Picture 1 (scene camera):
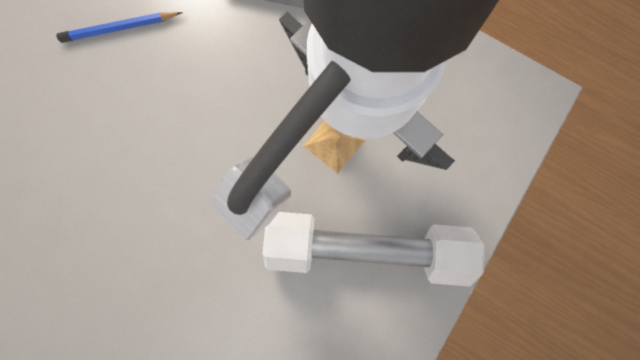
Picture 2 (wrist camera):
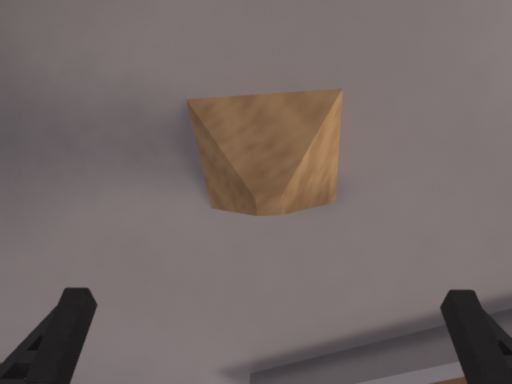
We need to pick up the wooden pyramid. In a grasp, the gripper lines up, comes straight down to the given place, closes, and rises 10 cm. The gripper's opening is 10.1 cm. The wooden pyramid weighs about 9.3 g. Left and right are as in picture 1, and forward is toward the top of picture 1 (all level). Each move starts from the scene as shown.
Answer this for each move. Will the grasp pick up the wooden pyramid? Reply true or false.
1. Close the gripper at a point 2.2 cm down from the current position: false
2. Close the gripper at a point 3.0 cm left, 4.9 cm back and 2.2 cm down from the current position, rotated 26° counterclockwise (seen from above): false
